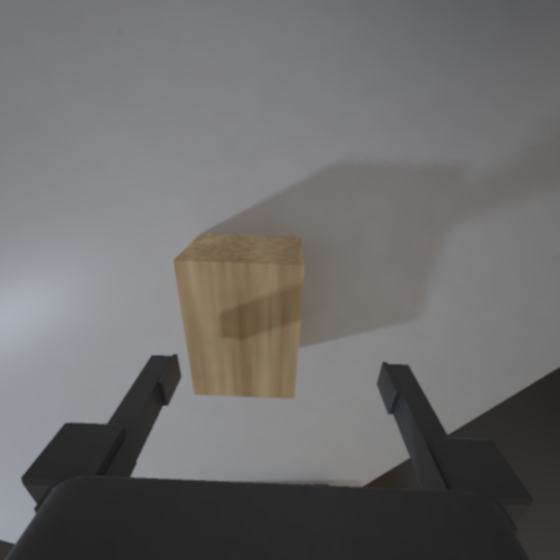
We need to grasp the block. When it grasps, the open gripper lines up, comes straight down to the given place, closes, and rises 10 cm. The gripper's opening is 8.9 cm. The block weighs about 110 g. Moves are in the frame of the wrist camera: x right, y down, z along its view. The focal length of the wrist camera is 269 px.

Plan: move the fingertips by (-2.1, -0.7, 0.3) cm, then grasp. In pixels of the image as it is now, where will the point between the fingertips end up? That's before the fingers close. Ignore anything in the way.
(233, 350)

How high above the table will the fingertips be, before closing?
4.8 cm

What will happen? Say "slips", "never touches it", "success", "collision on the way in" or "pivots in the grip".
never touches it
